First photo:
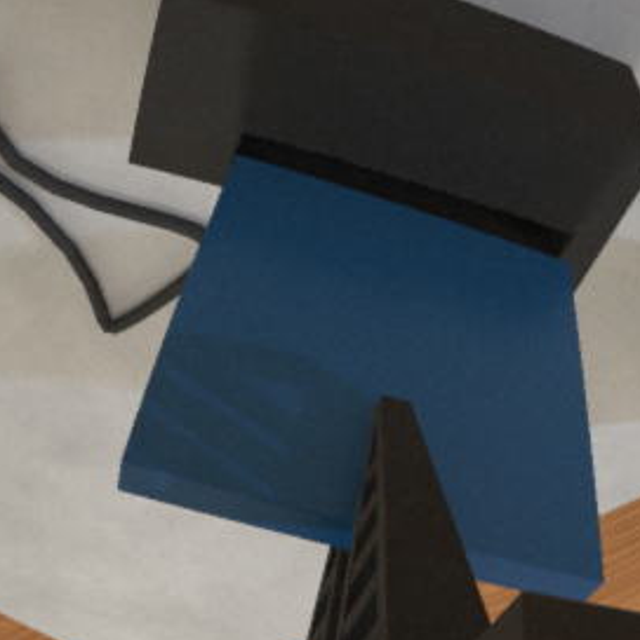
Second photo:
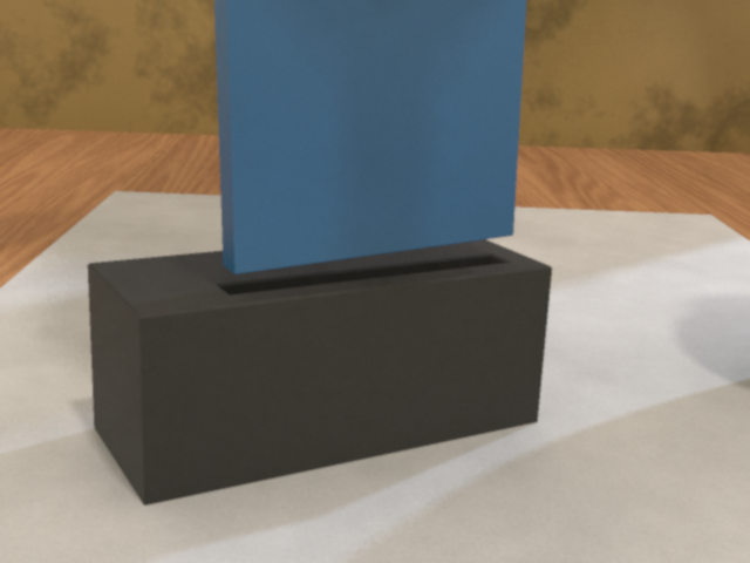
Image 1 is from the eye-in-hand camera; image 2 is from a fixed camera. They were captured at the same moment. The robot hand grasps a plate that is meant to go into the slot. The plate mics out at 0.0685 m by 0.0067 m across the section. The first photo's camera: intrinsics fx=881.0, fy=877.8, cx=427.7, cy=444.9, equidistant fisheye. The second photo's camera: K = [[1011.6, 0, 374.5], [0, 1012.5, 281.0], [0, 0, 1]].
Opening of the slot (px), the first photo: [406, 197]
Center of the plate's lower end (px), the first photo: [402, 220]
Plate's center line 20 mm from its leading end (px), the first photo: [395, 283]
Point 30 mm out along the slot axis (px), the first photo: [401, 293]
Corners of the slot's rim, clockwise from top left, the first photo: [241, 132], [572, 235], [556, 261], [232, 163]
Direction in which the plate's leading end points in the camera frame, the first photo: [0.04, -0.76, 0.65]
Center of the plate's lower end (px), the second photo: [376, 250]
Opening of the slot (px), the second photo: [372, 272]
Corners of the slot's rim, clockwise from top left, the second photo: [217, 284], [490, 254], [508, 261], [230, 294]
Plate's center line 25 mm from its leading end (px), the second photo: [378, 136]
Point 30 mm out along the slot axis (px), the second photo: [377, 137]
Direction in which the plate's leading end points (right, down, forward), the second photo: [-0.01, 0.95, 0.30]
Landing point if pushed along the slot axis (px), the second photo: [375, 274]
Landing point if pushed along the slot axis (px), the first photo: [403, 204]
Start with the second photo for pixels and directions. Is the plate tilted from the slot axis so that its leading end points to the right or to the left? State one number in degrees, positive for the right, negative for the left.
2
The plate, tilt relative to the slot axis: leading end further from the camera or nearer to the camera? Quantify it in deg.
1° further
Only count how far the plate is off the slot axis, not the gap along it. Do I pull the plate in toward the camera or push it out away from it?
Push it out away from the camera, 1.5 mm.
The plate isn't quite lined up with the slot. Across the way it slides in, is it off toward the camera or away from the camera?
toward
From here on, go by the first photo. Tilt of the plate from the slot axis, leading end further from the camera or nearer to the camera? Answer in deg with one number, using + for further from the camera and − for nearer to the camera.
1
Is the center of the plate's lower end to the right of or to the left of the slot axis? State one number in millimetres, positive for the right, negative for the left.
-0.5
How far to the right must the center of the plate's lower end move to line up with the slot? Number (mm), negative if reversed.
0.5
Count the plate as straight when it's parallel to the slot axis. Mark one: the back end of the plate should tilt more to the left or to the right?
right
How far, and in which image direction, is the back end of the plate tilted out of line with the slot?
2° to the left
